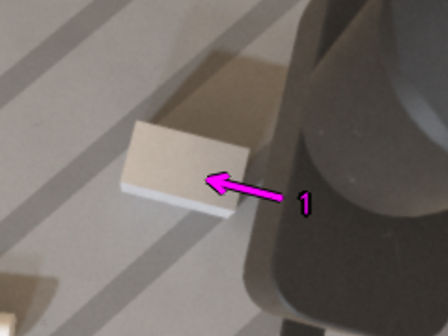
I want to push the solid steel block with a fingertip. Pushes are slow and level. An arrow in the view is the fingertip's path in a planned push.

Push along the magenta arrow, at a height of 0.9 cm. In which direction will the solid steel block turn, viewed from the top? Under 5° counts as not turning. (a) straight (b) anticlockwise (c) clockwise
a

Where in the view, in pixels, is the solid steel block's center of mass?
(183, 170)

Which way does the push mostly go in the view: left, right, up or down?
left
